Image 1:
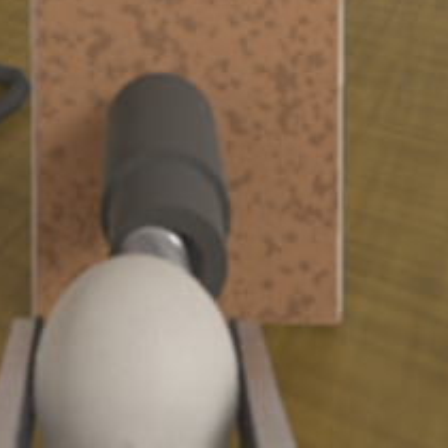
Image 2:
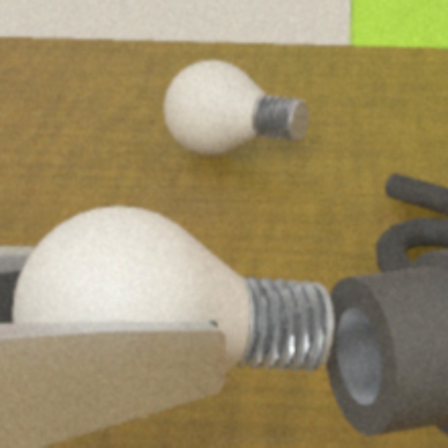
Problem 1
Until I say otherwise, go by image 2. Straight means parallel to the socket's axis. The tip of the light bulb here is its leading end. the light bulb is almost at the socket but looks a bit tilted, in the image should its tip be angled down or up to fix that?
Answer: its tip should be angled up.

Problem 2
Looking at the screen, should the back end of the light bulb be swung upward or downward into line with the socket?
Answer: downward

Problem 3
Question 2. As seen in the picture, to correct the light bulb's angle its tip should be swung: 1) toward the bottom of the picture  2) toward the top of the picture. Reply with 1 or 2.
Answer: 2

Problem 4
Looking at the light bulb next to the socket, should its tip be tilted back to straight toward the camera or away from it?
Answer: Its tip should be tilted back away from the camera.

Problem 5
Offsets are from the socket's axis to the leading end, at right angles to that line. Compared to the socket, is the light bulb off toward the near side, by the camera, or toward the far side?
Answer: Toward the far side, 1 mm.

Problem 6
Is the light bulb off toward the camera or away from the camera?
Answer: away from the camera

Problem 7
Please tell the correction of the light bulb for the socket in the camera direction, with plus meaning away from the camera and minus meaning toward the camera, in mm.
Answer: -1 mm

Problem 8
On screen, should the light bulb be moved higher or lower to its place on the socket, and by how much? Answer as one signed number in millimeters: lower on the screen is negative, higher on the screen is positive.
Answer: -4 mm

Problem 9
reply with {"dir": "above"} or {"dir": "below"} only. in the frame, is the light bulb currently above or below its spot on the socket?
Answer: {"dir": "above"}

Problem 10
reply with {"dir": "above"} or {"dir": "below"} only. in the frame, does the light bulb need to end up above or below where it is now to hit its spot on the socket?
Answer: {"dir": "below"}
